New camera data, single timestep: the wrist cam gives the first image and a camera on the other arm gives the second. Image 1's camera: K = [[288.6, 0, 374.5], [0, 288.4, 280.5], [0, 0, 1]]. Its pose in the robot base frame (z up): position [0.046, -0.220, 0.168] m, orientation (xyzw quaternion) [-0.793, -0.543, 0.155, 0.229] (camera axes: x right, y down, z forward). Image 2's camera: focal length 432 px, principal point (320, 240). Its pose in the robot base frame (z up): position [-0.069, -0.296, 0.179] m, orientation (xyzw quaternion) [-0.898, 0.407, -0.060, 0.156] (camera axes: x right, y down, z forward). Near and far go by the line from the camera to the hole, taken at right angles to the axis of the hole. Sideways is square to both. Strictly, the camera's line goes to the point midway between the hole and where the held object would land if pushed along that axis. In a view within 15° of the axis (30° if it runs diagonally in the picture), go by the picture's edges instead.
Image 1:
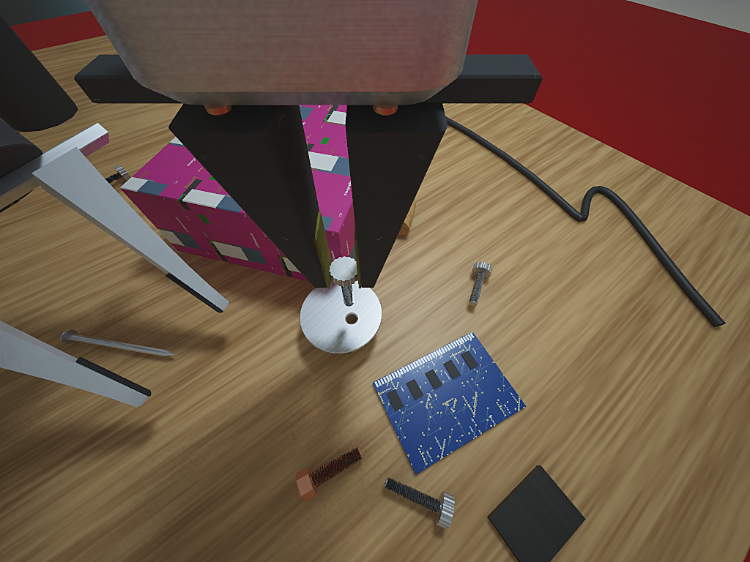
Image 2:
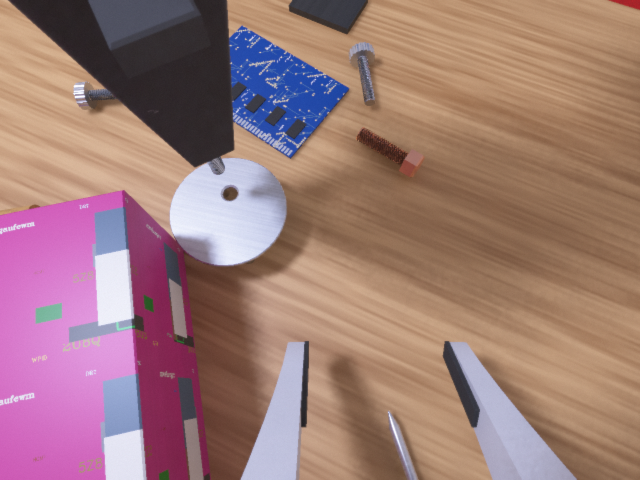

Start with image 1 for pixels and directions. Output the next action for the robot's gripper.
It's lined up and straight, so guide it straight in.
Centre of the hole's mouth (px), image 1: (351, 318)
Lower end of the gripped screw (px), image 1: (349, 302)
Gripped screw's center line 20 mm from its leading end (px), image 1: (346, 284)
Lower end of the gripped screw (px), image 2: (218, 169)
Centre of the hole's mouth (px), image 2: (229, 193)
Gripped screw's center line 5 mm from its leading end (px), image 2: (215, 163)
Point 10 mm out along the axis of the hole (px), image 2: (225, 183)
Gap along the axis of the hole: 22.8 mm
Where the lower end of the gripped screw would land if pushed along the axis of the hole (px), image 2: (230, 192)
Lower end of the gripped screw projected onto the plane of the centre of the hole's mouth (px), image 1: (351, 318)
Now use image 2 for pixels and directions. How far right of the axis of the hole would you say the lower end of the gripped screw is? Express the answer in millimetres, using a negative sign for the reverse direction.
0.2
